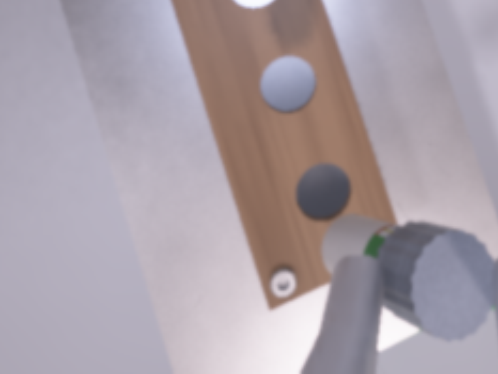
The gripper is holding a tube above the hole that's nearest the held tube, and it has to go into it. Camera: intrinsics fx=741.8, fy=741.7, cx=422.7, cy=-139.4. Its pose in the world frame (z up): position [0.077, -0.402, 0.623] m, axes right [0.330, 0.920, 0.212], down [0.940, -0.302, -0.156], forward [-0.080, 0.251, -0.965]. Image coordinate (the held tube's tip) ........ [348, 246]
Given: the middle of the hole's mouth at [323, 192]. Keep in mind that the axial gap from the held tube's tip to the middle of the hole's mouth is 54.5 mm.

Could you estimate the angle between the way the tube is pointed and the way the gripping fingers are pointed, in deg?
33°
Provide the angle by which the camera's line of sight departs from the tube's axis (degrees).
23°
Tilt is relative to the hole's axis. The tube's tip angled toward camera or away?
away
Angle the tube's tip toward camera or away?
toward
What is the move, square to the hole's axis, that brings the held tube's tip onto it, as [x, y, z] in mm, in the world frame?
[3.7, -1.6, 0.0]
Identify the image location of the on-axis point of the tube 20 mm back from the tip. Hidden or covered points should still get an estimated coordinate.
[389, 260]
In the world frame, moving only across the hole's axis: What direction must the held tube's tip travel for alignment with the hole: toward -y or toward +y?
-y
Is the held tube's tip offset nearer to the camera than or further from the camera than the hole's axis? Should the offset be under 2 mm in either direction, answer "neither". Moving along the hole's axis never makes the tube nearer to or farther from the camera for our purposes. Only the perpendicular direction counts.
nearer
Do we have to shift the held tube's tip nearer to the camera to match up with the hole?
no
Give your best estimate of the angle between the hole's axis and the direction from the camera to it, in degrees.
16°
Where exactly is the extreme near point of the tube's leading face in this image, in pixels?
[339, 219]
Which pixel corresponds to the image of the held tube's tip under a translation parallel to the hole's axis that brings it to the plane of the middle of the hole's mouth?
[325, 176]
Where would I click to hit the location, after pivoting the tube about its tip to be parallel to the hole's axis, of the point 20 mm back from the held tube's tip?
[361, 285]
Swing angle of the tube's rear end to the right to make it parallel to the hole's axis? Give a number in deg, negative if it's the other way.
-17
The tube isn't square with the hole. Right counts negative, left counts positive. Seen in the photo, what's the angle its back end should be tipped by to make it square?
17°
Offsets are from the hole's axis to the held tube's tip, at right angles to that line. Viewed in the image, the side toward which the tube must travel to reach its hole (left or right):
Left
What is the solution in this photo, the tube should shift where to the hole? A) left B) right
A
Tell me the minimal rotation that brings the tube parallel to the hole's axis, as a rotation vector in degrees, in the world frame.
[17, 4, 0]
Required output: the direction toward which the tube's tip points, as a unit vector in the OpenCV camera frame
[-0.45, 0.31, 0.84]
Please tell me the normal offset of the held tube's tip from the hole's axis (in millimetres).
4.0 mm
